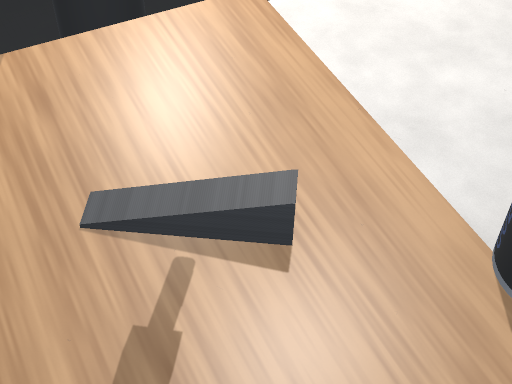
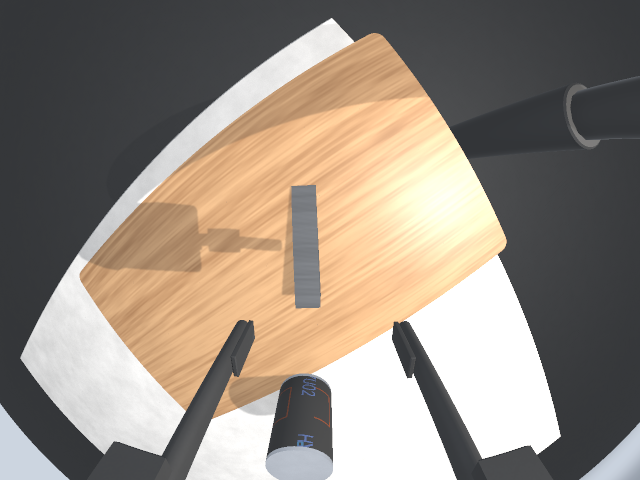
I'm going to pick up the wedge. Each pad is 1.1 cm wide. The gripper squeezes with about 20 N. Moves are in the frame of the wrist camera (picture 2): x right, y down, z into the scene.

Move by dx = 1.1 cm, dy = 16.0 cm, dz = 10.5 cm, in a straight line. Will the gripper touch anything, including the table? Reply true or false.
true

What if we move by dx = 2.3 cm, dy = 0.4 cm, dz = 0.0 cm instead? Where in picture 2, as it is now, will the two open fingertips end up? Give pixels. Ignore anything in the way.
(299, 337) and (433, 334)

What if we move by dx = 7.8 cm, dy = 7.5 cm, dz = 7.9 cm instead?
(374, 385) and (451, 378)

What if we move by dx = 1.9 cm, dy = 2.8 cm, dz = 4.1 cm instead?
(297, 351) and (402, 349)

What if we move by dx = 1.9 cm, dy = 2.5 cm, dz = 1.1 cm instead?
(294, 366) and (417, 363)

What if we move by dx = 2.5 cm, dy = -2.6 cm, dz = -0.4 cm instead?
(302, 280) and (444, 279)

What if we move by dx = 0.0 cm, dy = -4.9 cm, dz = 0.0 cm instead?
(252, 232) and (394, 233)

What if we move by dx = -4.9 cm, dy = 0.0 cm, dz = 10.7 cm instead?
(227, 291) and (305, 293)
